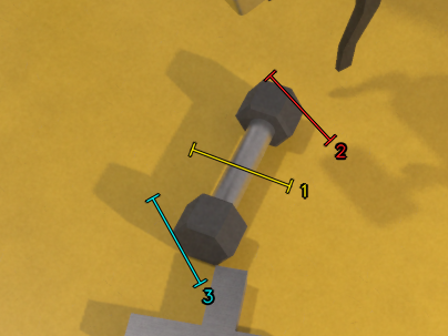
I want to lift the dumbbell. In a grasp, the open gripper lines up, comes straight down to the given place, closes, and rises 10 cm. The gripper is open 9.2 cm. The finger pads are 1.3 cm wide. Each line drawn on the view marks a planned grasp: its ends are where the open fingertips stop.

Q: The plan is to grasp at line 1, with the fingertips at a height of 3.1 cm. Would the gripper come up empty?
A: Yes
